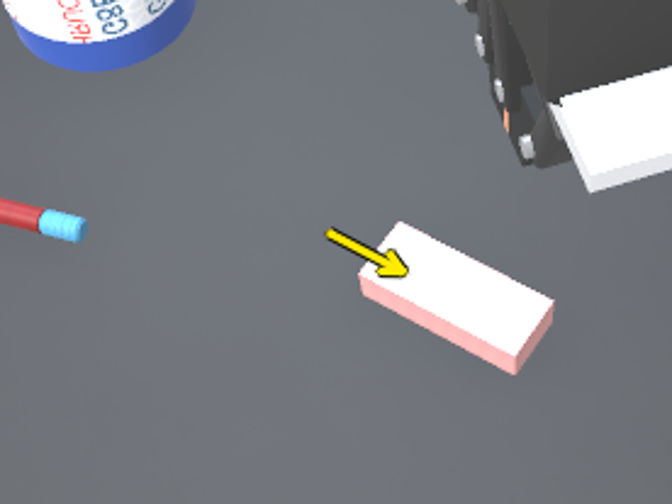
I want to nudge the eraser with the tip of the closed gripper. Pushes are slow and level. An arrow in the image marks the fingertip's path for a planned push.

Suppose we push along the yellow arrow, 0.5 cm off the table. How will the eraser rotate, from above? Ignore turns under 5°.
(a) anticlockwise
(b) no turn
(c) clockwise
b
